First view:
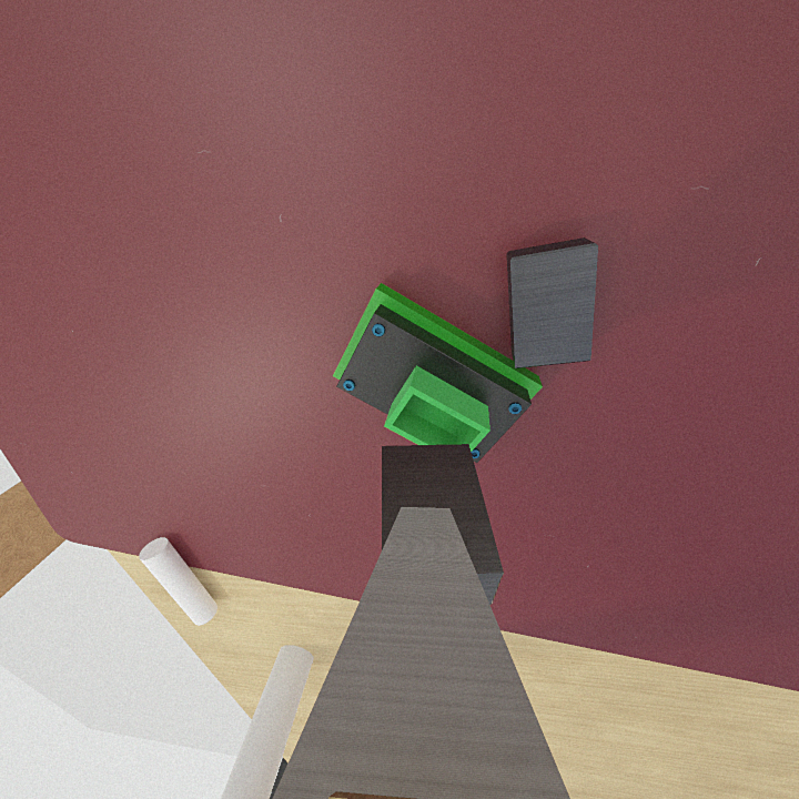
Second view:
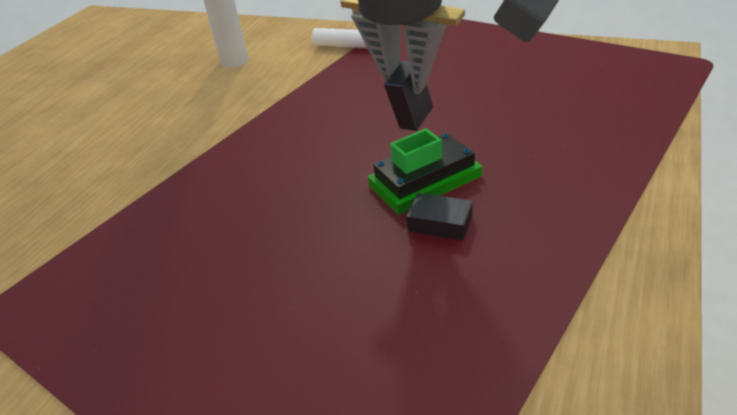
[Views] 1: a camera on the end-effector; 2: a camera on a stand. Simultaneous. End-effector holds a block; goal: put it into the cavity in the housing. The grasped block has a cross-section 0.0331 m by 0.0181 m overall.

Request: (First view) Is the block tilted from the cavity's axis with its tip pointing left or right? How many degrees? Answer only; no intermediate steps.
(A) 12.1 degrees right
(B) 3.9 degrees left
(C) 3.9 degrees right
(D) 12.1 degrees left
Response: D

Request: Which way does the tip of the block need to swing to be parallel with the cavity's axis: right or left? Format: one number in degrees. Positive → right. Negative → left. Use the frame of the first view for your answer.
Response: 12.1

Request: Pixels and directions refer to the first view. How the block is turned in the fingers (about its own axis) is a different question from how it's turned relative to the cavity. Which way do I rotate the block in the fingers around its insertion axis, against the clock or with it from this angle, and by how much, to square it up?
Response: Against the clock, 1.7°

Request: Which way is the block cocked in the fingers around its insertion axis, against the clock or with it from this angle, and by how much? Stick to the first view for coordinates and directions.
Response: With the clock, 1.7°

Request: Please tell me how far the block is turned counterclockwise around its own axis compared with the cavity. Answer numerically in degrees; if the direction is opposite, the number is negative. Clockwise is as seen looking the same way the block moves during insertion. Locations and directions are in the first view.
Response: 27.2

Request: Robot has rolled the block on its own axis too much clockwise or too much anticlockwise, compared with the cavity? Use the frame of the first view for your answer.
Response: anticlockwise

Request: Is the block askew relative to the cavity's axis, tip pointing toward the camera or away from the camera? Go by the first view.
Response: toward

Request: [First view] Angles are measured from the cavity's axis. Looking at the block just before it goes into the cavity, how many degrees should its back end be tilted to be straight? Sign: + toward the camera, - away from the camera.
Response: +5.9°

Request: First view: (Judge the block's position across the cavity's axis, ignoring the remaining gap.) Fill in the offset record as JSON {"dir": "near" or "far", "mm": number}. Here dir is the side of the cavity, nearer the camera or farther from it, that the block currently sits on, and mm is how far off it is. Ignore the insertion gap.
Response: {"dir": "near", "mm": 1}

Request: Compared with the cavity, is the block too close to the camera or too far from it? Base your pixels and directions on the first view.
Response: Too close

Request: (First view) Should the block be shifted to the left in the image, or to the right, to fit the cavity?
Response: It should be shifted to the right.

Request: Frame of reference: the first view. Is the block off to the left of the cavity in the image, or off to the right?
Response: It's off to the left.
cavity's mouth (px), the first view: (435, 428)
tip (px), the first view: (424, 459)
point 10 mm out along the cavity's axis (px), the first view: (433, 441)
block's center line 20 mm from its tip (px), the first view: (429, 501)
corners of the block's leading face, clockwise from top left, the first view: (384, 445), (465, 444), (461, 472), (384, 474)
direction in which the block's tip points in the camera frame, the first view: [-0.04, -0.61, 0.79]
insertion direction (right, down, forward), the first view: [0.16, -0.51, 0.84]
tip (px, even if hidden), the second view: (416, 118)
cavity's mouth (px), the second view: (415, 141)
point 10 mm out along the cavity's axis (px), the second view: (415, 132)
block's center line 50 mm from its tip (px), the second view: (402, 73)
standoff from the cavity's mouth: 24 mm
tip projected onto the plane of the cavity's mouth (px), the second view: (418, 140)
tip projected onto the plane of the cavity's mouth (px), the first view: (429, 425)

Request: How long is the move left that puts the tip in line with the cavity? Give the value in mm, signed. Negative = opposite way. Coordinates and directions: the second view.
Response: 3

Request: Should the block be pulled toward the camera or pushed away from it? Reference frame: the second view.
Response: pulled

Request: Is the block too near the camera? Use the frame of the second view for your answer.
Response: No
